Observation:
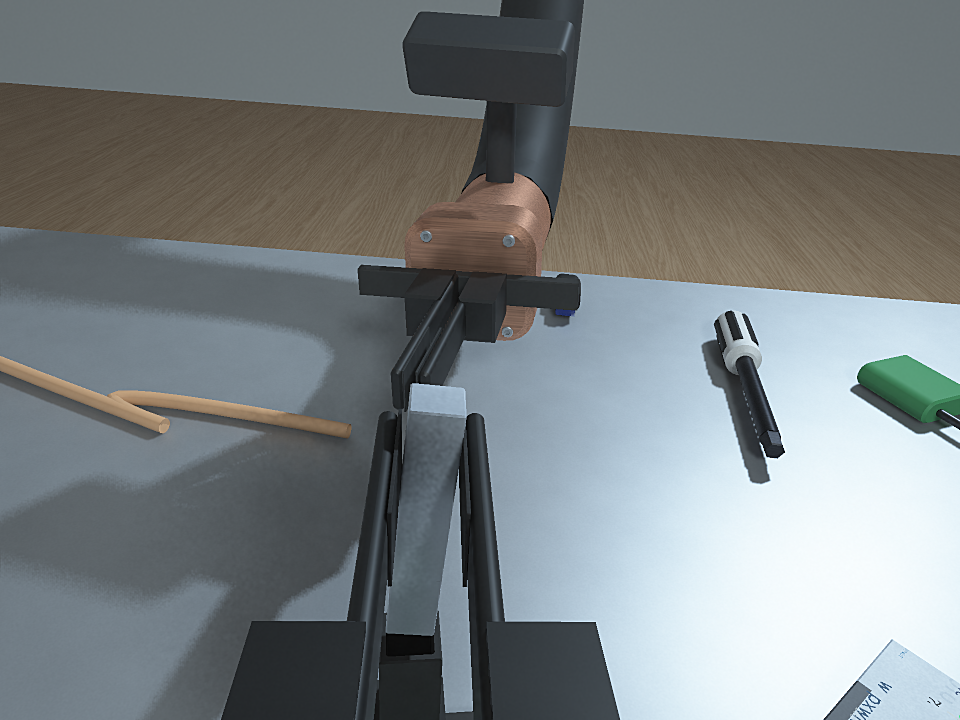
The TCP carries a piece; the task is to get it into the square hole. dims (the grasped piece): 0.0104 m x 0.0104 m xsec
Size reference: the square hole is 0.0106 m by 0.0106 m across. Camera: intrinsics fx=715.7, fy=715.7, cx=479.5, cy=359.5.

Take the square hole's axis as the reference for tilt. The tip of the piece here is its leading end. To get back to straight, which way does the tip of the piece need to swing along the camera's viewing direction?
Away from the camera
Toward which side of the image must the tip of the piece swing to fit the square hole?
Right
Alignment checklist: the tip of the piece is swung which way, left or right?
left
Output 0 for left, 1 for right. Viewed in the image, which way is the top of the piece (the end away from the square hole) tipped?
1
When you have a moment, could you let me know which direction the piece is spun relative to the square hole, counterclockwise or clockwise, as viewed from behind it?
Clockwise
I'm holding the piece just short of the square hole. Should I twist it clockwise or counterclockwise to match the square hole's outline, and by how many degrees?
Counterclockwise, 4 degrees.
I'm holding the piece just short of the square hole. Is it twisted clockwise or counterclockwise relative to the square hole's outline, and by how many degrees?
Clockwise, 4 degrees.
